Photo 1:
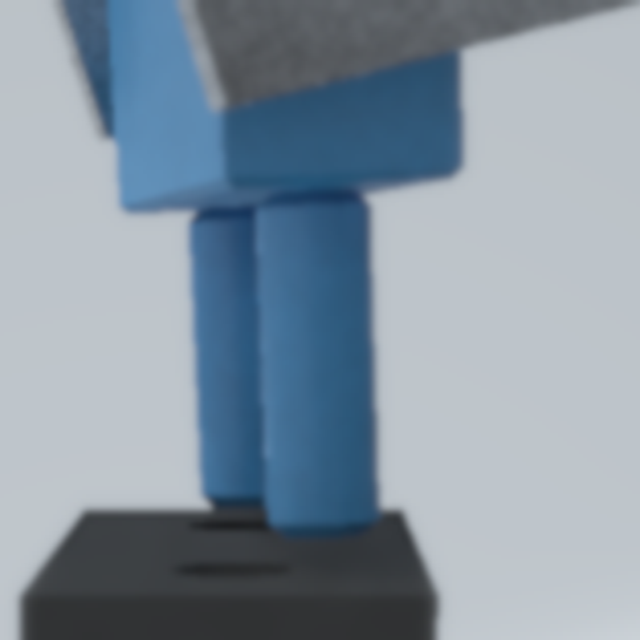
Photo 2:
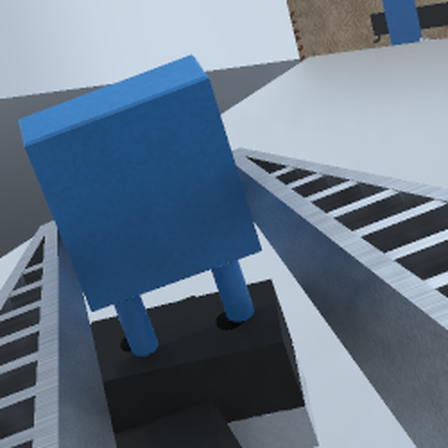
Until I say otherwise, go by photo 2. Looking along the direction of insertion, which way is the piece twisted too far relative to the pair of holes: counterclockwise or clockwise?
counterclockwise

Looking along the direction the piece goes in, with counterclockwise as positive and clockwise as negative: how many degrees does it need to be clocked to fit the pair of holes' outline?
-12°

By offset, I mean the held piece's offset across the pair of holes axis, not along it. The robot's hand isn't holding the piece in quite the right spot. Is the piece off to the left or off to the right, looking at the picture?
It's off to the right.

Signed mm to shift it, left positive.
1.7 mm

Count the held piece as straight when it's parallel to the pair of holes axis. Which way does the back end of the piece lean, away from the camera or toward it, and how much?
Away from the camera, 2 degrees.

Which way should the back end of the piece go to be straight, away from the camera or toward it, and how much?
Toward the camera, 2 degrees.

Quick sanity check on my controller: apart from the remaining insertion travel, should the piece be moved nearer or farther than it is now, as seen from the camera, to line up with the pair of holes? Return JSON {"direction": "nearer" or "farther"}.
{"direction": "farther"}
